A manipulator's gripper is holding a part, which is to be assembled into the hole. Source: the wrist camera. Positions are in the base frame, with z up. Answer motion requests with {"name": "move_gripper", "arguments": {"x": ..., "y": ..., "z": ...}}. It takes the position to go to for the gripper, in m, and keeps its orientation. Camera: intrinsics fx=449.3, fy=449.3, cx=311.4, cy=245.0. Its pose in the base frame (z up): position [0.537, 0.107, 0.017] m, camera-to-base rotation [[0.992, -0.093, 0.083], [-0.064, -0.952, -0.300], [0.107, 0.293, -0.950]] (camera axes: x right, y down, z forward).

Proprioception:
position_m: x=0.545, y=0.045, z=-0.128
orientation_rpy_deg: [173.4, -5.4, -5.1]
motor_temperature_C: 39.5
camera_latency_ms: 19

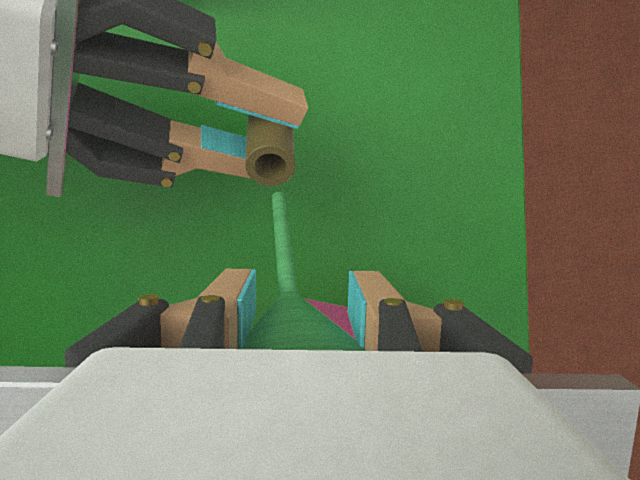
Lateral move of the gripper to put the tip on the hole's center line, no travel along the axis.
{"name": "move_gripper", "arguments": {"x": 0.543, "y": 0.054, "z": -0.123}}
